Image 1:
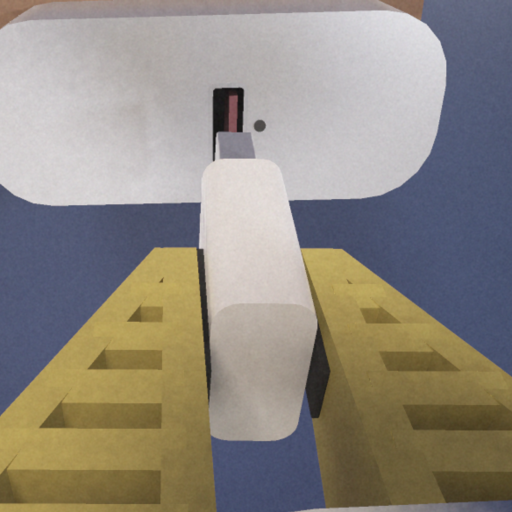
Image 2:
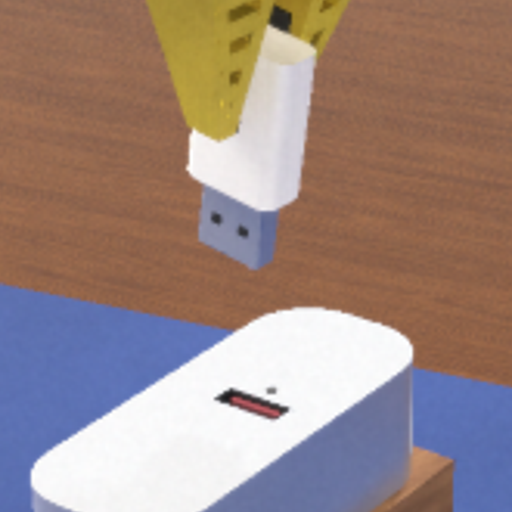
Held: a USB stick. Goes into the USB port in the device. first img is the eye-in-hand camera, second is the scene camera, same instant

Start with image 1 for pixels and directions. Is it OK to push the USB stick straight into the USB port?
Not yet. Tilt the USB stick's back end 3 degrees to the right and 8 degrees toward the viewer, pivoting on its tip. Roll it 2 degrees anticlockwise, as seen from its back end. Shift the USB stick 1 mm to the right and 2 mm away from the viewer. Then push it straight in.
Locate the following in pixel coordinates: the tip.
(231, 174)
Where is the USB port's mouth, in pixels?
(227, 126)
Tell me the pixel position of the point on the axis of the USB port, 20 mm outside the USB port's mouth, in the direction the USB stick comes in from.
(237, 165)
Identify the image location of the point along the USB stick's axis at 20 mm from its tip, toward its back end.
(242, 263)
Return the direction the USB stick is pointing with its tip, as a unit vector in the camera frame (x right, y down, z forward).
[0.01, -0.65, 0.76]
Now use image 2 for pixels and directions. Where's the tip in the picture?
(235, 251)
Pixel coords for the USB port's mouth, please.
(252, 404)
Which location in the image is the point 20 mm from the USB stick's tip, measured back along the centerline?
(247, 140)
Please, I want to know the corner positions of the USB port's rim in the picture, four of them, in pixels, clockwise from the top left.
(211, 400), (230, 387), (292, 408), (274, 421)
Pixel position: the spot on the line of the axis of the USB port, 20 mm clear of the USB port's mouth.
(249, 294)
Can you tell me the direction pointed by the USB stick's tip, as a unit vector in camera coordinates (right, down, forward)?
[-0.15, 0.78, 0.61]
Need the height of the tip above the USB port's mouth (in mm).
28
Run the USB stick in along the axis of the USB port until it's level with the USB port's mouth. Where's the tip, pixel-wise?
(239, 405)
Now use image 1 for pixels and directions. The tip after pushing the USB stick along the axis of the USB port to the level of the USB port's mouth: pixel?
(218, 117)
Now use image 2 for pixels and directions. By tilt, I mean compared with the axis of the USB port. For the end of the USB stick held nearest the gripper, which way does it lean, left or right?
right
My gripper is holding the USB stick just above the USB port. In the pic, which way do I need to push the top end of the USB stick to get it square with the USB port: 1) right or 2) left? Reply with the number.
2
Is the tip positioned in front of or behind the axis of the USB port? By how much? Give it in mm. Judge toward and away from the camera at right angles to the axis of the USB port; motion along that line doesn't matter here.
0 mm
